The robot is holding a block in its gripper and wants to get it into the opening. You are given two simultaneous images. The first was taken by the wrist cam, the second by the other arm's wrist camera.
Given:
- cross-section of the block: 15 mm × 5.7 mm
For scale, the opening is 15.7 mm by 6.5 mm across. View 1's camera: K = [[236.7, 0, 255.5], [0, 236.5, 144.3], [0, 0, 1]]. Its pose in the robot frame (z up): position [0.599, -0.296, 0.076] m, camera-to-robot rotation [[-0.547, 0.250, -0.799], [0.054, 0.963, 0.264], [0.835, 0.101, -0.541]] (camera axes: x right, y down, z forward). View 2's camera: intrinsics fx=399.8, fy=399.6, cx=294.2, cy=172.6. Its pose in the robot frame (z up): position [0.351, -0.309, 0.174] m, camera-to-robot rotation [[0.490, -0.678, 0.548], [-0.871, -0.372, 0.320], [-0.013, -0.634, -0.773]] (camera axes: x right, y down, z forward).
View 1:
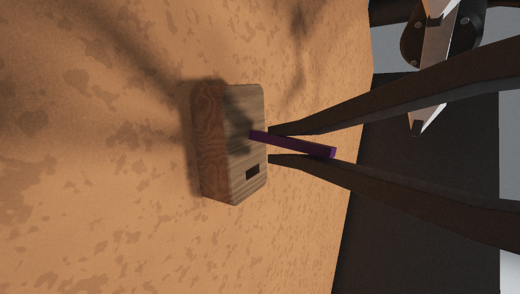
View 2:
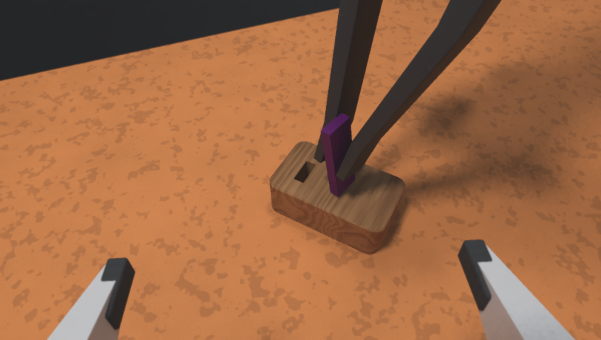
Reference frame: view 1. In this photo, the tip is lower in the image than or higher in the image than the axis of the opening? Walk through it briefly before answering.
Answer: Tip at [254, 134], opening at [252, 171]
Gap along the axis ≈ 2.6 mm
Pushed straight in, it lands at [251, 134]
Its miss has a component of 36.8 px up in the image
Scale that way ≈ 1.57 px/mm
Offset = 36.8 / 1.57 = 23.4 mm
So: Higher
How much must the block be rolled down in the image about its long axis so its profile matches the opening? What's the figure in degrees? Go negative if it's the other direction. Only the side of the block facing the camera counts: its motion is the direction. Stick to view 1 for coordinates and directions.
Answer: 14
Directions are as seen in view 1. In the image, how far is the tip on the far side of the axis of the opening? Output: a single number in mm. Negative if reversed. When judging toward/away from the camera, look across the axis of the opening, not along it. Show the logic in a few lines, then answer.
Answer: View 1: tip at [254, 134], opening at [252, 171]
View 2: tip at [342, 186], opening at [304, 171]
Let g be the gap along the axis, d the offset away from view 1's camera, and s the offset downward in view 1
s ≈ -23.4 mm
In view 1 it looks -3.1 mm out along the axis: 0.84 g + 0.53 d + 0.05 s = -3.1
In view 2 it looks -8.0 mm out along the axis: 0.64 g - 0.51 d + 0.58 s = -8.0
Solving: g = 2.6 mm, d = -7.7 mm
So: -7.7
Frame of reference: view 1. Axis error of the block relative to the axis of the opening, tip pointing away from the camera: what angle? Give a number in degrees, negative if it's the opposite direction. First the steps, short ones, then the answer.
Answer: If it were straight, the block would be seen about 57° from end-on
It's seen about 62° from end-on
Its tail end leans 62 - 57 = 5° away from the camera, so its tip points towards the camera
So: -5
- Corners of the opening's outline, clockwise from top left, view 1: [245, 171], [259, 163], [259, 172], [246, 180]
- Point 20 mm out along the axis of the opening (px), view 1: [280, 177]
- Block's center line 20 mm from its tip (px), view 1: [284, 141]
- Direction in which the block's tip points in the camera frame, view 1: [-0.86, -0.22, 0.45]
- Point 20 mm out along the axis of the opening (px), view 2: [305, 148]
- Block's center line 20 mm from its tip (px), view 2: [340, 162]
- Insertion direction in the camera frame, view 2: [0.01, 0.63, 0.77]
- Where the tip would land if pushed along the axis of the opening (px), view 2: [342, 189]
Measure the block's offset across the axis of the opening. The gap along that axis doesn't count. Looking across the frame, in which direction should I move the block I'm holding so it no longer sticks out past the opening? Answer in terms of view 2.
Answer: To the left.
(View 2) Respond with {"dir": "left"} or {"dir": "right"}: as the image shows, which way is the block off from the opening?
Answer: {"dir": "right"}
